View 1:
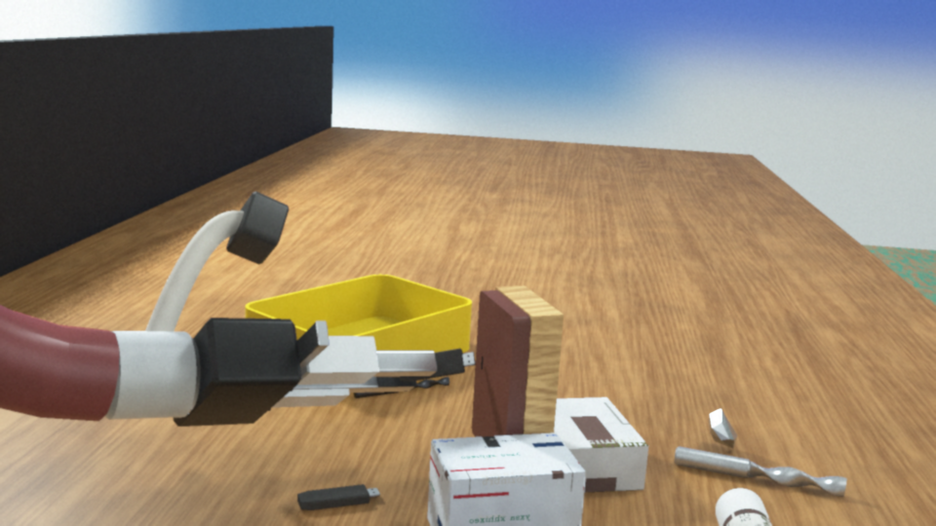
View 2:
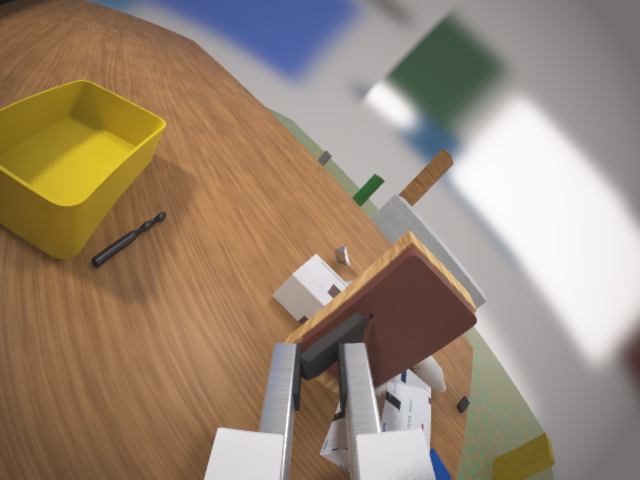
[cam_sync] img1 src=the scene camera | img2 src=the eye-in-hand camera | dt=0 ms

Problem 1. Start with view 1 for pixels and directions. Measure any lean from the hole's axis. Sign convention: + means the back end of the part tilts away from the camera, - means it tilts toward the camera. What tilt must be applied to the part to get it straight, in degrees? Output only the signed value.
-27
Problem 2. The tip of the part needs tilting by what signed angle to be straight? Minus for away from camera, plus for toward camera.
-27°
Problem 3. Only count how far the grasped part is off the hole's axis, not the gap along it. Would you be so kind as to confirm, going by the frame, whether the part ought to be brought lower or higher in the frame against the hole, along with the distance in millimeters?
Lower, 2.9 mm
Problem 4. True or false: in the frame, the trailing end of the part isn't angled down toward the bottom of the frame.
False
